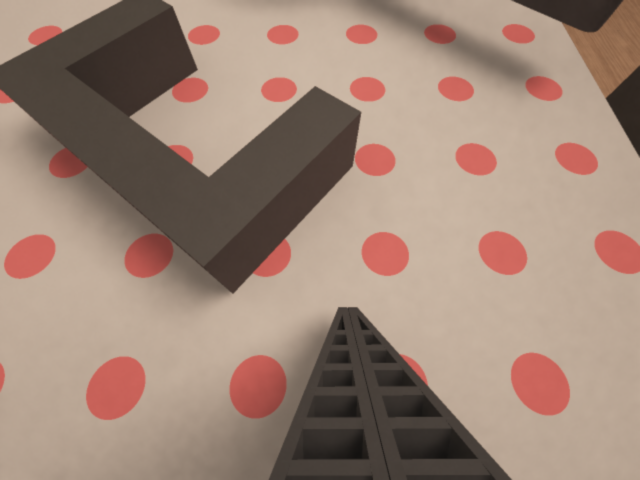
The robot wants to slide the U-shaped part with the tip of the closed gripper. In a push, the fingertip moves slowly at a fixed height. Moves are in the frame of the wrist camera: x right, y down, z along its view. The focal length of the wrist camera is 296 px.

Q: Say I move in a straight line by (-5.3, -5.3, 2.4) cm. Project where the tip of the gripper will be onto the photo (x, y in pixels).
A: (220, 188)

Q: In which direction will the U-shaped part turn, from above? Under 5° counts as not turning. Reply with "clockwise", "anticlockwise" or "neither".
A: neither

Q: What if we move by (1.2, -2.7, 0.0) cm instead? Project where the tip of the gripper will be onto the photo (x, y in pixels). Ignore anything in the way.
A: (379, 248)
